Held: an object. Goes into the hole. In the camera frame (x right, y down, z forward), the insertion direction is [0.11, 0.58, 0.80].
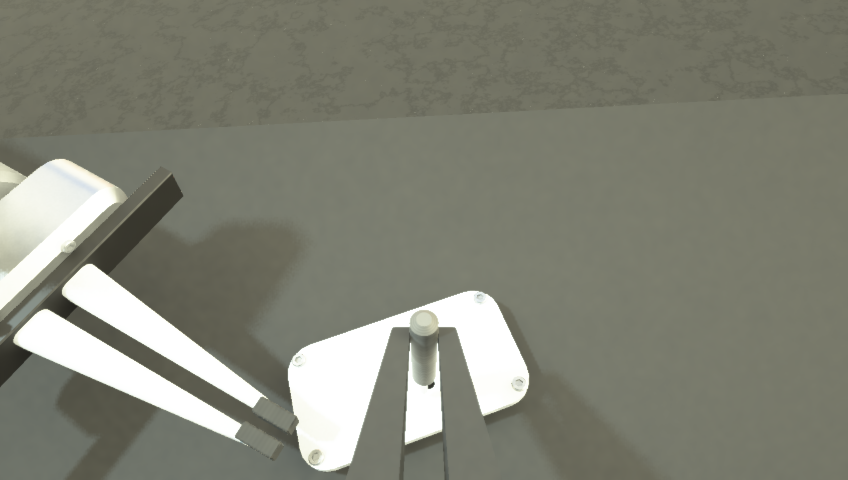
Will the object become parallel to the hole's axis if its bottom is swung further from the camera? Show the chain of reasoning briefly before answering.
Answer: Bottom at (424, 393)
50 mm back along its center line: (424, 335)
If it were straight, that would be at (404, 335)
The difference has a component of 5.4 px nearer to the camera
At about 3.12 px/mm, that's 5.4 / 3.12 = 1.7 mm
Its back end leans asin(1.7 / 50) = 2° that way, so its bottom points further from the camera
So: No
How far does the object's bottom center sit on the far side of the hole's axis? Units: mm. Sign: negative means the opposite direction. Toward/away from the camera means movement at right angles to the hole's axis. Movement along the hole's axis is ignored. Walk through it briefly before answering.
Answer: Bottom at (424, 393), hole at (428, 383)
Gap along the axis ≈ 3.2 mm
Pushed straight in, it lands at (424, 396)
Its miss has a component of 11.3 px nearer to the camera
Scale that way ≈ 2.57 px/mm
Offset = 11.3 / 2.57 = 4.4 mm
So: -4.4
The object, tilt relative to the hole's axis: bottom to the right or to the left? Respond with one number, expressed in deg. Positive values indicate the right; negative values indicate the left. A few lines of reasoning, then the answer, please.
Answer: Bottom at (424, 393)
50 mm back along its center line: (424, 335)
If it were straight, that would be at (404, 335)
The difference has a component of 18.3 px to the right
At about 3.43 px/mm, that's 18.3 / 3.43 = 5.3 mm
Its back end leans asin(5.3 / 50) = 6° that way, so its bottom points to the left
So: -6
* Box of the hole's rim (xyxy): [422, 377, 435, 389]
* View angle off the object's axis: 19°
